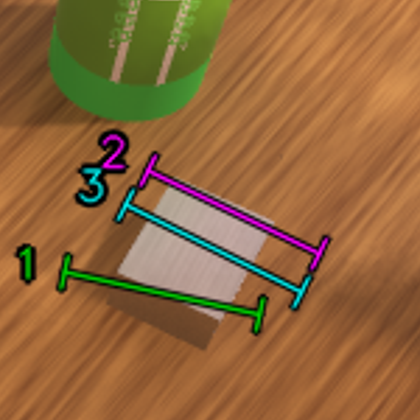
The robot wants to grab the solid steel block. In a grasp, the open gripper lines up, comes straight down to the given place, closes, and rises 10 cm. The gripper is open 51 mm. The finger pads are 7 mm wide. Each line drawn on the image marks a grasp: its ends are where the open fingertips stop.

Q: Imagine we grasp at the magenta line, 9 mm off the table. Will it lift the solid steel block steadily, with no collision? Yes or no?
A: No
